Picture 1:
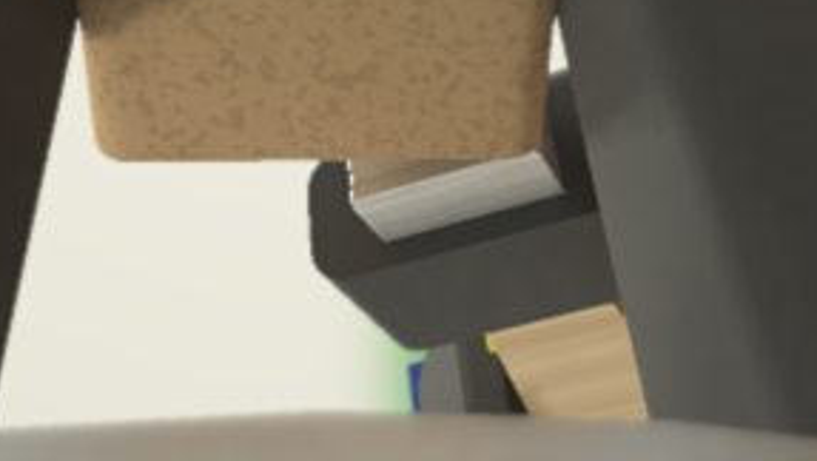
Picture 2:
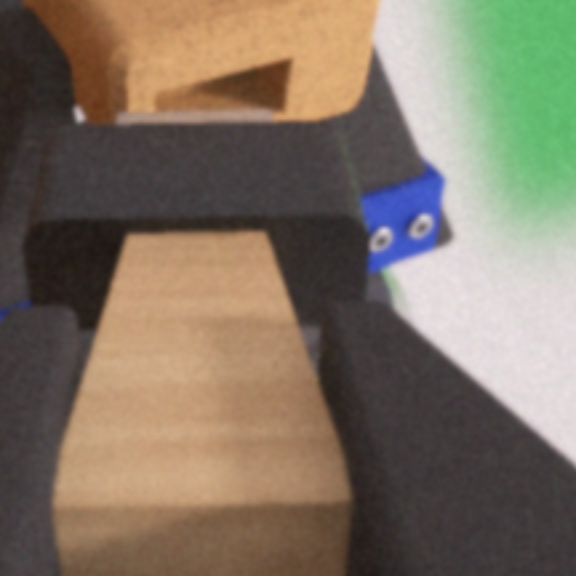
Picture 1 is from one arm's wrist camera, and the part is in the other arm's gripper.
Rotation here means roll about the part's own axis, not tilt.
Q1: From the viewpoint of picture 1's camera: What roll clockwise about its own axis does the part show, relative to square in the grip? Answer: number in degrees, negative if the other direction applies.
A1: 0
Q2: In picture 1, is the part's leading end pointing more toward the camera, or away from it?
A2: toward
